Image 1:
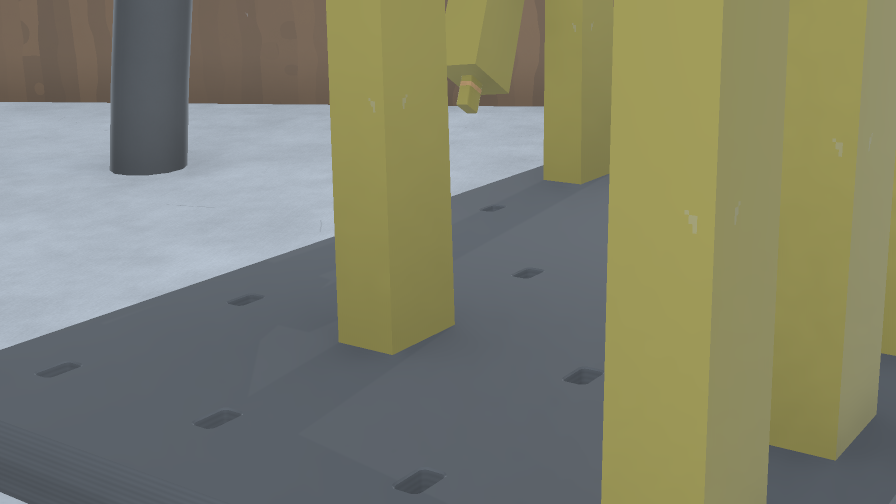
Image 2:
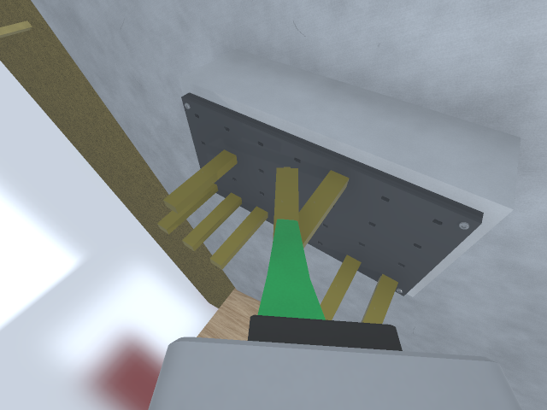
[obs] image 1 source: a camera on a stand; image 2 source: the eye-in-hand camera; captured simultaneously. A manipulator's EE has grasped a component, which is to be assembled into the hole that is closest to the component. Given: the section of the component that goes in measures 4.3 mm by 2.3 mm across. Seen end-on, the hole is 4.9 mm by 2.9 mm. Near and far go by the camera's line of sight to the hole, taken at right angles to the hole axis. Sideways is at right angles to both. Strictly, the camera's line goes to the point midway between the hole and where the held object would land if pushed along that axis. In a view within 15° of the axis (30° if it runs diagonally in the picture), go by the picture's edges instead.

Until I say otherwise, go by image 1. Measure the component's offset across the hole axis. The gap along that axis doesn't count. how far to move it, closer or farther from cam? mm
closer, 5 mm

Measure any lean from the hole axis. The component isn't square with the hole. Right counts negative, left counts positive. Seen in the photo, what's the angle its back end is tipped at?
-10.5°

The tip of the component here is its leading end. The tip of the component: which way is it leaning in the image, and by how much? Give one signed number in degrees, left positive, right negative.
10.5°

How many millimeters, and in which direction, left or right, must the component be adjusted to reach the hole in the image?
4 mm, right

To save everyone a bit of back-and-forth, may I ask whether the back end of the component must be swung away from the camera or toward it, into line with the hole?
Toward

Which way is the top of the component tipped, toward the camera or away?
away
